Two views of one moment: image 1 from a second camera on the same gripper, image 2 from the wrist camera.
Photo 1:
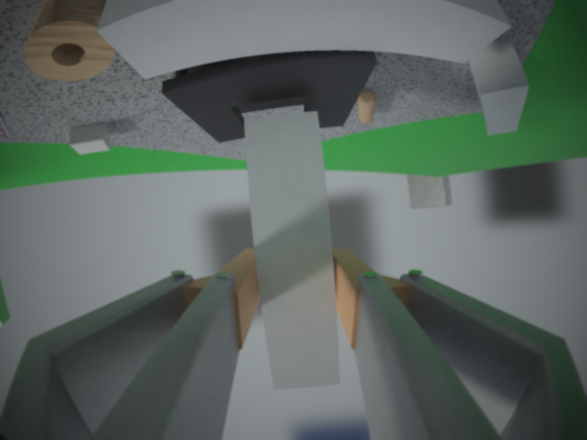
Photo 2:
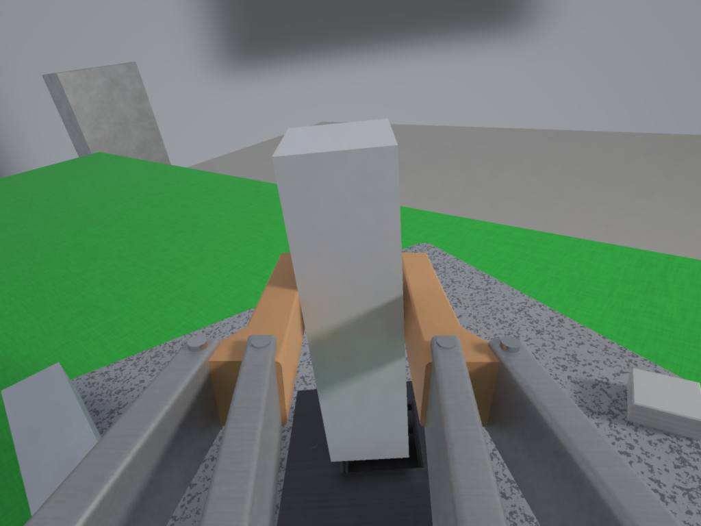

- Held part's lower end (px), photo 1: (282, 126)
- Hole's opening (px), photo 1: (272, 115)
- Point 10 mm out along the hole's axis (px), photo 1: (274, 133)
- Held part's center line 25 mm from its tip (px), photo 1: (287, 176)
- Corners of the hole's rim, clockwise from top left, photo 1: (232, 107), (306, 97), (304, 122), (246, 130)
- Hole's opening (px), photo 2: (379, 434)
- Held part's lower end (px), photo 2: (368, 426)
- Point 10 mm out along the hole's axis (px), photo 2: (377, 419)
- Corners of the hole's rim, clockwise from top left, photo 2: (343, 408), (411, 402), (421, 465), (342, 471)
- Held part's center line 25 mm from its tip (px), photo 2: (364, 386)
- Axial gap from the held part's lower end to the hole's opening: 7.3 mm
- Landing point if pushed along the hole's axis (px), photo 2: (370, 437)
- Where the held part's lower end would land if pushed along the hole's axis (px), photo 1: (280, 113)
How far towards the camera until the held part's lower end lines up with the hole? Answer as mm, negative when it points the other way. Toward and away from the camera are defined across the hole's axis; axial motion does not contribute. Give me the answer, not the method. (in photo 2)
-0.7
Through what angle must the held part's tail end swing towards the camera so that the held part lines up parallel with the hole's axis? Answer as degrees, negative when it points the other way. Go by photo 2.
-1
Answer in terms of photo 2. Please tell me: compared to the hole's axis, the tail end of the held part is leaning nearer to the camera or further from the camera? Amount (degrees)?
Nearer, 1 deg
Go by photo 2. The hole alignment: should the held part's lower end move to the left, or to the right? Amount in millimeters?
Right, 4.2 mm
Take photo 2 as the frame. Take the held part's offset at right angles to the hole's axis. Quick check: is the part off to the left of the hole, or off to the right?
It's off to the left.
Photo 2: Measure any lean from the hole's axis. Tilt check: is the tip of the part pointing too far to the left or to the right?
left
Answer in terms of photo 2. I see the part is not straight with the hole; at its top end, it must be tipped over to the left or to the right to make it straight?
It must be tipped to the left.
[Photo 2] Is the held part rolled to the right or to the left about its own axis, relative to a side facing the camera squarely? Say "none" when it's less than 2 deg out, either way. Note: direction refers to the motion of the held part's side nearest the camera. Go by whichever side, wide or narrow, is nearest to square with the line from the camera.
Left
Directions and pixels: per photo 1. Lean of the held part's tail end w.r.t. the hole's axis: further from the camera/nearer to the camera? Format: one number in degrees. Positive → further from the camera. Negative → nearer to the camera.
-1
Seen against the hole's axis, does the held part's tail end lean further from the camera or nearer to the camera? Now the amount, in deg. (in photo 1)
Nearer, 1 deg
